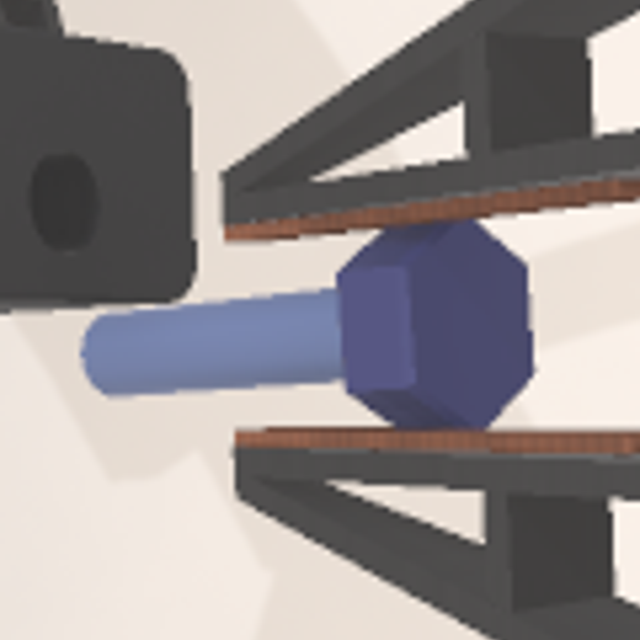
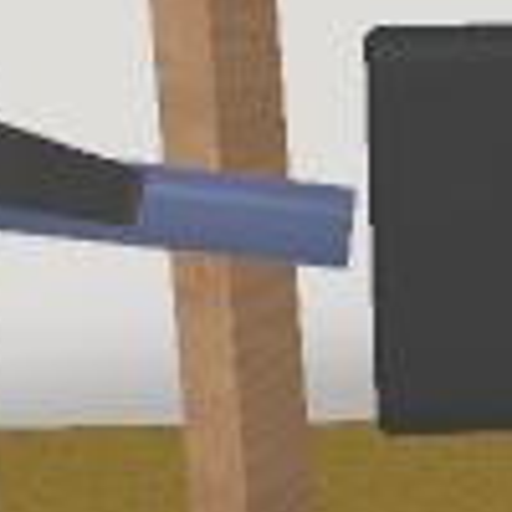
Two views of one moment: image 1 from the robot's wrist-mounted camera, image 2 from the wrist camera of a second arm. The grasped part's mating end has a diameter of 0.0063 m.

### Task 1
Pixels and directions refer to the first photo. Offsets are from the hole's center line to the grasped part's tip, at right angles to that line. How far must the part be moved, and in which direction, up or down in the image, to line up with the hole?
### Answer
11.6 mm up
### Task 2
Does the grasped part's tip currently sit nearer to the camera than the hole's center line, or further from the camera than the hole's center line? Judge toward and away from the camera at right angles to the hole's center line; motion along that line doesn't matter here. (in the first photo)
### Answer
further
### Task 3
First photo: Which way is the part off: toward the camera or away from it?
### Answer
Away from the camera, 1.6 mm.
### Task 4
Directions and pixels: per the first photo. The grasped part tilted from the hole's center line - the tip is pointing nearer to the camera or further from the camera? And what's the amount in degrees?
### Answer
8° further
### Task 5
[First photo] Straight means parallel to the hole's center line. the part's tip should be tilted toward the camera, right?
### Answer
yes
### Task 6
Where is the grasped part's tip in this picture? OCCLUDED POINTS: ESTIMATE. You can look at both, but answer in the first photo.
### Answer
[113, 355]
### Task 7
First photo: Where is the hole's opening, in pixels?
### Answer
[65, 202]
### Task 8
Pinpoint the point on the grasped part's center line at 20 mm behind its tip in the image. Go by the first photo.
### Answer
[308, 337]
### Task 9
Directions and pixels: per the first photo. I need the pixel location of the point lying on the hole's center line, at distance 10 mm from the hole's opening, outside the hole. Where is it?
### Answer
[170, 191]
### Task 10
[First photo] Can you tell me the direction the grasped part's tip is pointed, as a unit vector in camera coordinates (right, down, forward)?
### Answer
[-0.71, 0.05, 0.70]
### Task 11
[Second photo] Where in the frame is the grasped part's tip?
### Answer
[351, 228]
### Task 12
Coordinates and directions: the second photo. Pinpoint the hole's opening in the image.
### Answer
[374, 195]
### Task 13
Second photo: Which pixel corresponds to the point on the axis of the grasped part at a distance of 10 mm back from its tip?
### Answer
[218, 213]
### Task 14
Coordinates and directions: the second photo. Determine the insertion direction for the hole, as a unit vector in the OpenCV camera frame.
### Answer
[1.00, -0.03, 0.09]
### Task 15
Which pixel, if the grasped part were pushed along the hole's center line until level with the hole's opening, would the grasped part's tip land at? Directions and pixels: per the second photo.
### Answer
[380, 228]
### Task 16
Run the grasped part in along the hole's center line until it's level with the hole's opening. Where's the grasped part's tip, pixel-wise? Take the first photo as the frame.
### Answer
[92, 356]
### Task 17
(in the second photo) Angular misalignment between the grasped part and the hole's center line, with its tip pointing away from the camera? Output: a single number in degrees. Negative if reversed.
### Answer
2
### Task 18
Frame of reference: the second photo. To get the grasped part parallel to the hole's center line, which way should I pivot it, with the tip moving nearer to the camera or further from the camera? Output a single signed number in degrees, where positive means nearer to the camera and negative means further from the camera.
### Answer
2
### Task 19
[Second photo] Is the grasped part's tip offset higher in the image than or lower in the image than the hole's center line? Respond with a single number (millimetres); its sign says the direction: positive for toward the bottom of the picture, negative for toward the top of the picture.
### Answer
2.4
